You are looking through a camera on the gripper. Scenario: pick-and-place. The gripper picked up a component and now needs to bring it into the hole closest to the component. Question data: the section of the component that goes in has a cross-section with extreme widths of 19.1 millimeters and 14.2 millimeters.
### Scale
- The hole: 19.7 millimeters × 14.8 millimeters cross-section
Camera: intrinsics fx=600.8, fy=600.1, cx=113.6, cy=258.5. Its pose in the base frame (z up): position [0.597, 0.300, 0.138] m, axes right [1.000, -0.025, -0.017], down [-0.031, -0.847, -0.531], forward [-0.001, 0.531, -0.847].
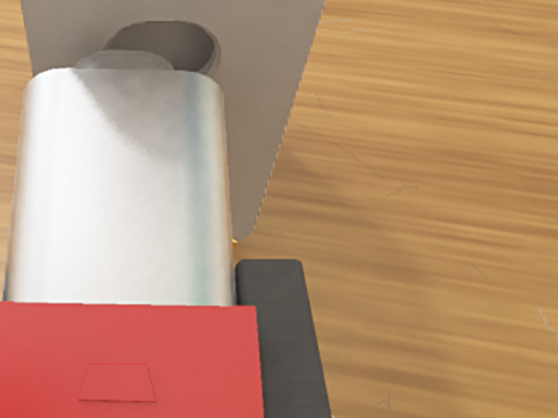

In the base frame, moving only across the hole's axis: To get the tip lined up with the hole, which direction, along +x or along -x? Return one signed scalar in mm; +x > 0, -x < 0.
6.8
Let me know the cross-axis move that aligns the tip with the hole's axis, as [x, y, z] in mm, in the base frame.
[6.8, -0.2, 0.3]
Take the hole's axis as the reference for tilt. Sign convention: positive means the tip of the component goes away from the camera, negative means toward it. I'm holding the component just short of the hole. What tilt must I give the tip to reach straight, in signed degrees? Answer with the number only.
9
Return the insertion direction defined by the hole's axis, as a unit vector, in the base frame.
[0.03, 1.00, 0.00]
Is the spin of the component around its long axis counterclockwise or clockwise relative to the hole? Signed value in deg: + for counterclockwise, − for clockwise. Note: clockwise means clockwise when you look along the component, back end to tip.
-1
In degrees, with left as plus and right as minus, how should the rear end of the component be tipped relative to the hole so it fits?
-2°
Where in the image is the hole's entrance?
(161, 60)
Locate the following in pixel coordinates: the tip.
(123, 77)
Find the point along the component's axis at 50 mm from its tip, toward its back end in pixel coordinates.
(118, 352)
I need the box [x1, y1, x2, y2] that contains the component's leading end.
[72, 50, 174, 101]
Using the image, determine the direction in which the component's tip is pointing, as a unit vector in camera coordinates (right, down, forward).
[0.02, -0.92, 0.39]
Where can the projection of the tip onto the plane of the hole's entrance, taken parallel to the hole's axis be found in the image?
(123, 62)
